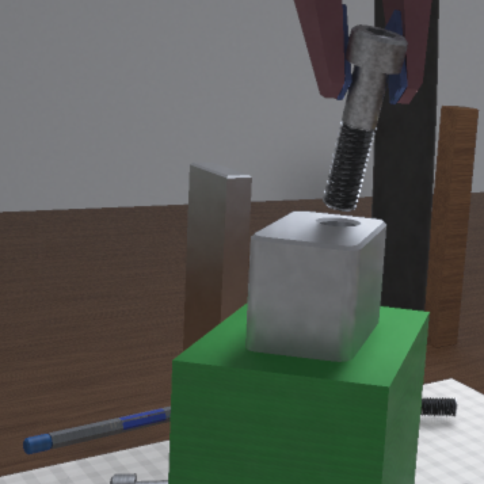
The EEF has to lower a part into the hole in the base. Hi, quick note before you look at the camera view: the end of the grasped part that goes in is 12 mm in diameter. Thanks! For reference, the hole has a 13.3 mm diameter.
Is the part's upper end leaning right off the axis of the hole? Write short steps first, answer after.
Bottom at (339, 204)
50 mm back along its center line: (373, 64)
If it were straight, that would be at (349, 56)
The difference has a component of 24.1 px right
At about 3.09 px/mm, that's 24.1 / 3.09 = 7.8 mm
Its upper end leans asin(7.8 / 50) = 9° that way, so its bottom points left
So: Yes
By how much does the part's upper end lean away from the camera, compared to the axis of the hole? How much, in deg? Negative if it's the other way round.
-11
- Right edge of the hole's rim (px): (357, 223)
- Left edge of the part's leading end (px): (322, 201)
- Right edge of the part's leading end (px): (355, 208)
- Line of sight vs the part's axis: 69°
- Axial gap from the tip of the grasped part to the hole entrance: 6.0 mm
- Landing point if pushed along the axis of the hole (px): (338, 221)
